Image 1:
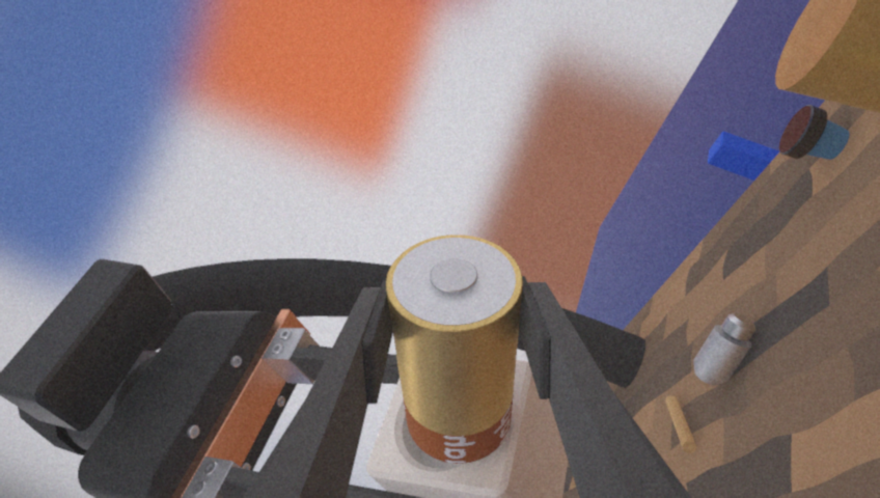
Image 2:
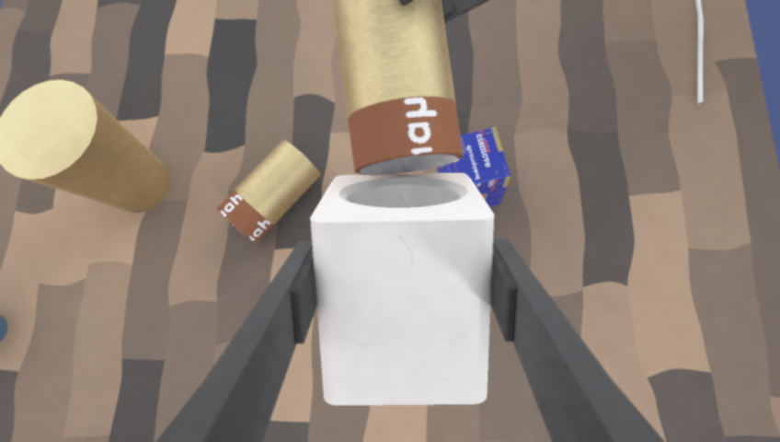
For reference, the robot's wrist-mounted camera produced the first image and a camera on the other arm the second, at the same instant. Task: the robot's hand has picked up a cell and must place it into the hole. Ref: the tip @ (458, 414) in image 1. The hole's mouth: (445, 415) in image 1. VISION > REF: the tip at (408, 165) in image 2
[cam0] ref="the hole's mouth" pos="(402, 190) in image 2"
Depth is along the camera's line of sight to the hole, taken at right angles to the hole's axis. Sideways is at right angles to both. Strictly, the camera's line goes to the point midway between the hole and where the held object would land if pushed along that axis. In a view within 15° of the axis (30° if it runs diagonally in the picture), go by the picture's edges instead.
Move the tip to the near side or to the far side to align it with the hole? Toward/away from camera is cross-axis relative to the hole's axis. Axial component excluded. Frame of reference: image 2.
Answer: Near side
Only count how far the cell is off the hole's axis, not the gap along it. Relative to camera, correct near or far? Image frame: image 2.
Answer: Near
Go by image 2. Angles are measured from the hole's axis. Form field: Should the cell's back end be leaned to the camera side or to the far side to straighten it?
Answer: The back end should be leaned 19° to the camera side.
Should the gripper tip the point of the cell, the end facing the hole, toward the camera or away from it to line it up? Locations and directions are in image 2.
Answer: Away from it
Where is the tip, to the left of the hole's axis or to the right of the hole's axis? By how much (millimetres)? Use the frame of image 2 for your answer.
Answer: 1.8 mm right
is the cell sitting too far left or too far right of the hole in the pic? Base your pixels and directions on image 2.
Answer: too far right
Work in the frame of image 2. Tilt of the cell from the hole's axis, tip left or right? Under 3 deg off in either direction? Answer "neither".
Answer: Right
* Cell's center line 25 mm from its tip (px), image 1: (456, 366)
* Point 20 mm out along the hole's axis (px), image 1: (420, 383)
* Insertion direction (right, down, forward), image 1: [0.39, 0.68, 0.62]
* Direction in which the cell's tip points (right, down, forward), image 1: [0.04, 0.74, 0.67]
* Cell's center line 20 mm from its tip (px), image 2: (399, 100)
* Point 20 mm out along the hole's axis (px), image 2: (401, 120)
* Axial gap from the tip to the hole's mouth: 5.8 mm
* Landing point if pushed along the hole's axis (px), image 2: (408, 184)
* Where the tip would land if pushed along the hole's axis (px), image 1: (465, 423)
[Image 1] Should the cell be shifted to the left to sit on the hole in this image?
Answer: Yes
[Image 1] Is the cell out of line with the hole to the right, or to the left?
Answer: right
